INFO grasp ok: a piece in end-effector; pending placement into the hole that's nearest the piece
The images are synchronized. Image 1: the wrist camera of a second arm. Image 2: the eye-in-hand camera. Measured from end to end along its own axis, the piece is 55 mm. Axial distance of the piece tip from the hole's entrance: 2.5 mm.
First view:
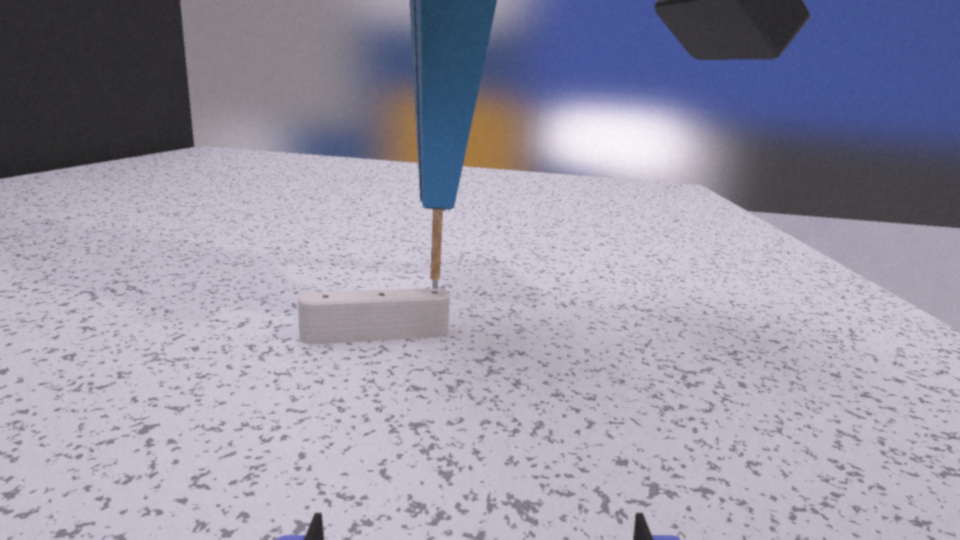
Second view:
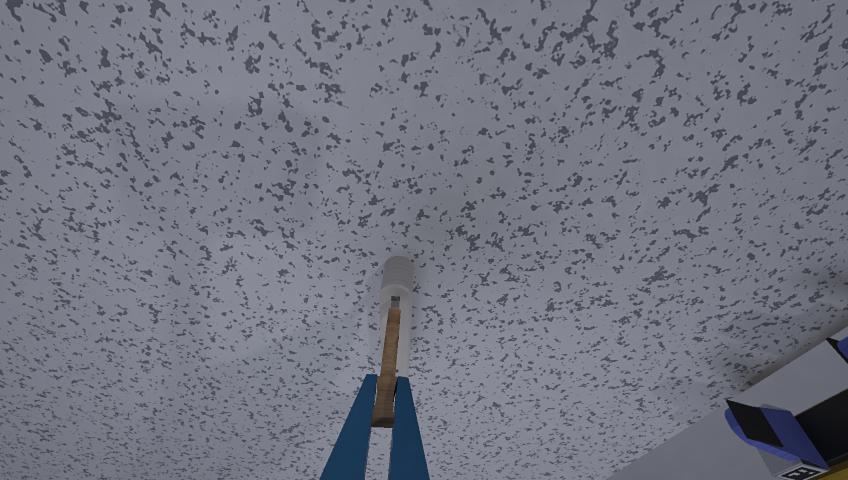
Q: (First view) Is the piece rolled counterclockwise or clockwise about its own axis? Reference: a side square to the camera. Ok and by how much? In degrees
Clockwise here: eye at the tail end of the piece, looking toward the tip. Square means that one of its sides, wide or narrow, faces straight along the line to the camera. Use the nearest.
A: Can't tell exactly from this view: somewhere between 38.0° clockwise and 28.0° counterclockwise. I'd look again from closer, or from another side.

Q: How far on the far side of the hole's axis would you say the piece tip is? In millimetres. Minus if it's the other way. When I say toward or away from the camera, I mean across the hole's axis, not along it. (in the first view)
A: -0.2

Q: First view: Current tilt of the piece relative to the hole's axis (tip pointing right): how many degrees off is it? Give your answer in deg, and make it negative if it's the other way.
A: 0.0

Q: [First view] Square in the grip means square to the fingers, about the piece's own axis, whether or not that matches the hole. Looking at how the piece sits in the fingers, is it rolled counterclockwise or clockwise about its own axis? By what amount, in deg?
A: Hard to tell from this view: probably between 12.0° clockwise and 21.0° counterclockwise. I'd look again from closer, or from another side.

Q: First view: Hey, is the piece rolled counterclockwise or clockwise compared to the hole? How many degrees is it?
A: Hard to tell from this view: somewhere between 13.0° clockwise and 21.0° counterclockwise. I'd look again from closer, or from another side.
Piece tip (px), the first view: (434, 287)
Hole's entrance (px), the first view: (434, 292)
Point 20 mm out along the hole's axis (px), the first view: (436, 254)
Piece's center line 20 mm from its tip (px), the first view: (436, 249)
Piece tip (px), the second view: (395, 302)
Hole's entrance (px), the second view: (395, 298)
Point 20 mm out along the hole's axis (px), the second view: (391, 333)
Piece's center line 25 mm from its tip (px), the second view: (390, 348)
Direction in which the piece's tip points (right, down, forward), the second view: [0.02, -0.58, 0.81]
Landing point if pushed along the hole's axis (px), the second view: (395, 298)
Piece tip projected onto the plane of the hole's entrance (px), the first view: (434, 292)
